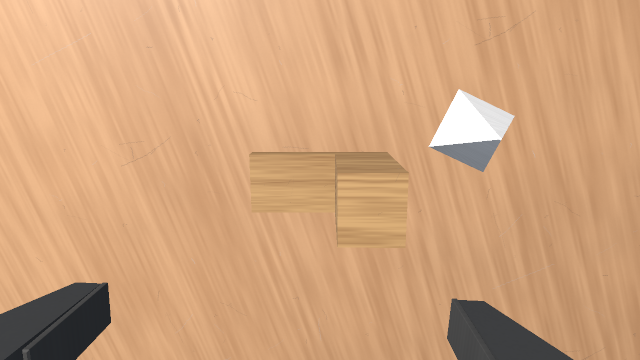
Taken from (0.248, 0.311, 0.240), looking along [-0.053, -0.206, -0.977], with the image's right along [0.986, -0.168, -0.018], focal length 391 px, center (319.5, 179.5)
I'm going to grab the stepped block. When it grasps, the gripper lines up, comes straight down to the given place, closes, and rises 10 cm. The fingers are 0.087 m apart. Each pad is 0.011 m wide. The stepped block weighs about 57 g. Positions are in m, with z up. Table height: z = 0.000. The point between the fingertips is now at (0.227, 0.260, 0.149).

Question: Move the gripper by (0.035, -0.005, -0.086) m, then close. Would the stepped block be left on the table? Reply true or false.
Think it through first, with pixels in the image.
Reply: Open fingertips: (284, 207) and (470, 215)
Their height above the table: 0.063 m
Way in: clear.
The fingers overlap it by 0.003 m from their tips.
Width at the pads: 0.031 m
Once gripped, the pads press on it head-on.
Weight: about 57 g
Center of mass: (349, 190), 0.009 m horizontally from the middle of where it's gripped
The pads can hold that.
Answer: false

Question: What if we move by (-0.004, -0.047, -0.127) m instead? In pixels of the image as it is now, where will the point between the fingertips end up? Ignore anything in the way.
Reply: (313, 267)

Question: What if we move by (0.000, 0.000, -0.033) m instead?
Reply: (290, 258)

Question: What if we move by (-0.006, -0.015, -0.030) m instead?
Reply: (279, 304)

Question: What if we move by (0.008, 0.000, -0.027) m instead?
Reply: (314, 261)
